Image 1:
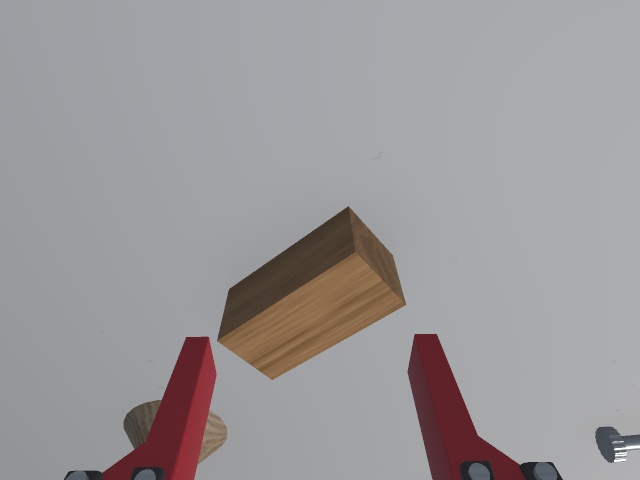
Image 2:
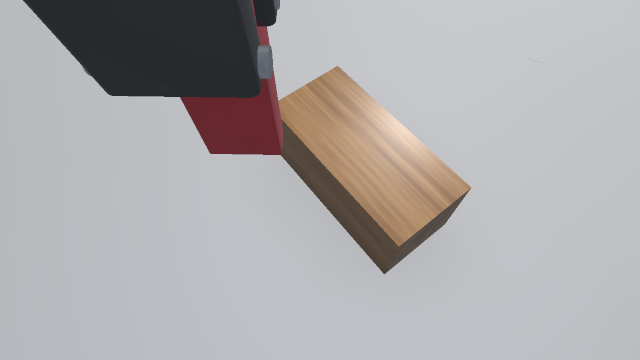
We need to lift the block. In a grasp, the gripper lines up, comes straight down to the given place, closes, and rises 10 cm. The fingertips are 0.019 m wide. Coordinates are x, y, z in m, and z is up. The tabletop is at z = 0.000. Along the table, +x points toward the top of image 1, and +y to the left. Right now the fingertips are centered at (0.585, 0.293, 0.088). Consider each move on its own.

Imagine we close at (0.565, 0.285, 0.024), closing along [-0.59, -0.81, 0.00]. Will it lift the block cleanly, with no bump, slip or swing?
Yes.

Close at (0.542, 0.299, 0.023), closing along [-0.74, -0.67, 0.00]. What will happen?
It's held firmly, and lifts cleanly.

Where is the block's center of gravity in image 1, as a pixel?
(309, 296)

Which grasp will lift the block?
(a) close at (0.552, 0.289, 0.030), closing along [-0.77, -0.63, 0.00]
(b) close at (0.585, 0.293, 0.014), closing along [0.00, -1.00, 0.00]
(a)

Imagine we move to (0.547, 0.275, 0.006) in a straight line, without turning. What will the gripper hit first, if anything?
The block

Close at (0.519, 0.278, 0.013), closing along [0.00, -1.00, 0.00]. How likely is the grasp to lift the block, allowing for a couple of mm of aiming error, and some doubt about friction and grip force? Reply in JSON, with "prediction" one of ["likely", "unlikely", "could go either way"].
{"prediction": "unlikely"}
